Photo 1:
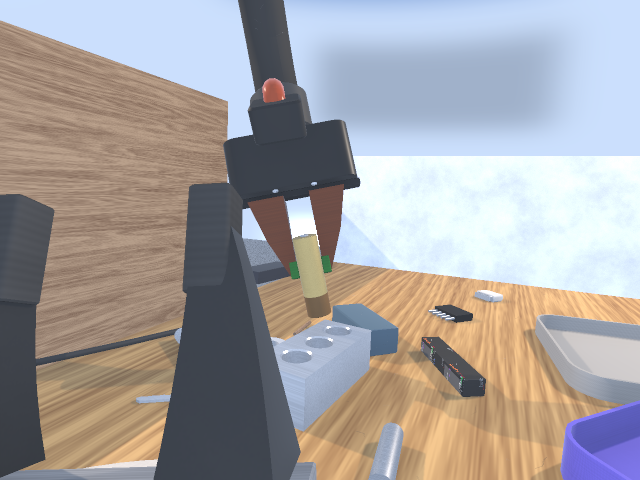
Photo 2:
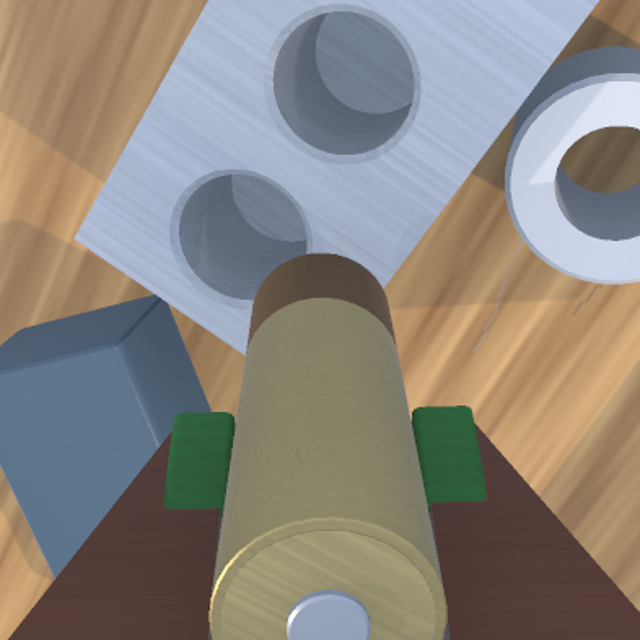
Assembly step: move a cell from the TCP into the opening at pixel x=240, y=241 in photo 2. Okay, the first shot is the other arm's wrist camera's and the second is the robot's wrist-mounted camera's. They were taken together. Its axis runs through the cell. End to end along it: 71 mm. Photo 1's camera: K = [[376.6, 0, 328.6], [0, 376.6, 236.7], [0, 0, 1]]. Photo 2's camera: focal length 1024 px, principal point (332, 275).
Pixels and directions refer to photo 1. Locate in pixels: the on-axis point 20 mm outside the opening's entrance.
(338, 308)
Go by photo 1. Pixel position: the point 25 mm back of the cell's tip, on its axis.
(314, 286)
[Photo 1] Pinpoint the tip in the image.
(319, 313)
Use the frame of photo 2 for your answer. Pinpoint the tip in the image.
(320, 317)
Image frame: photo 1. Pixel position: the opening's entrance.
(337, 330)
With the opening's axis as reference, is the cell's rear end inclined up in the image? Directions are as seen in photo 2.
Yes
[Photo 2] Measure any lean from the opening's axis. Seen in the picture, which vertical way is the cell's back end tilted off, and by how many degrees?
Up, 2°
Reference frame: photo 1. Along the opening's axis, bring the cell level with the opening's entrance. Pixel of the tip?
(319, 327)
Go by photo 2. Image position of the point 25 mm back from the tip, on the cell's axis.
(322, 391)
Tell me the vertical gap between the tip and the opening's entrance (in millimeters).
12.4 mm
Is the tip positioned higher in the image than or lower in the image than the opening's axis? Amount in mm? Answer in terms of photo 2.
Lower, 6.8 mm
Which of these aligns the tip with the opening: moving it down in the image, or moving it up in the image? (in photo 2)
Up
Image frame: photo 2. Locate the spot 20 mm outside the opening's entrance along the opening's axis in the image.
(201, 286)
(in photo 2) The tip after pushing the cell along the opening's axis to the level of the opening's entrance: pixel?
(337, 286)
